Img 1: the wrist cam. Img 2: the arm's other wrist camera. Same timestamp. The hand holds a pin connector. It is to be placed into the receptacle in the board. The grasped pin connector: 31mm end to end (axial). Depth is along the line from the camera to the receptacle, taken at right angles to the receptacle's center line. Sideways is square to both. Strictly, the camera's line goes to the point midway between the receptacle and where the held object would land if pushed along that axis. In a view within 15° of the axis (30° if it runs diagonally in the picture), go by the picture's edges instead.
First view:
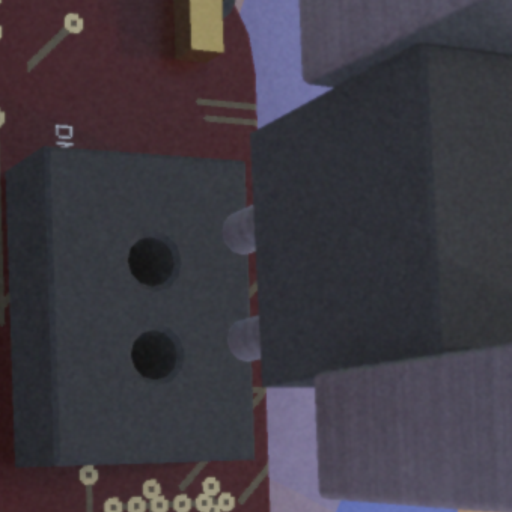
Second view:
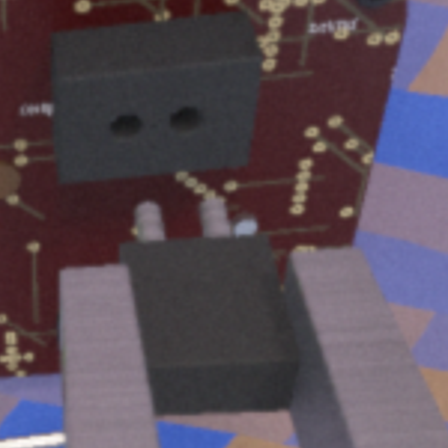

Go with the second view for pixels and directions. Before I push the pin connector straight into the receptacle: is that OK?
Yes. It's lined up and straight, so push it straight in.
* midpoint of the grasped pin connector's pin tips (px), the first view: x=243, y=286
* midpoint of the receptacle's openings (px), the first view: x=154, y=307
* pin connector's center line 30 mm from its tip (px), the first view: x=484, y=204
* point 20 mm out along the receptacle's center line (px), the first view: x=258, y=278
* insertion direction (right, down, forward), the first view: [-0.46, 0.02, 0.89]
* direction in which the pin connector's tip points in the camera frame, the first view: [-0.48, 0.05, 0.88]
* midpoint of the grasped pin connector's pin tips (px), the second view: x=179, y=209
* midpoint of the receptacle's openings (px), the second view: x=156, y=125
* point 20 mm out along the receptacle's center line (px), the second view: x=179, y=220
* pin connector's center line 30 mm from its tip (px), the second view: x=213, y=382
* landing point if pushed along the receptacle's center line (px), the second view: x=158, y=125
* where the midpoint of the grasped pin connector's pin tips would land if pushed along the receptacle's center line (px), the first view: x=153, y=312
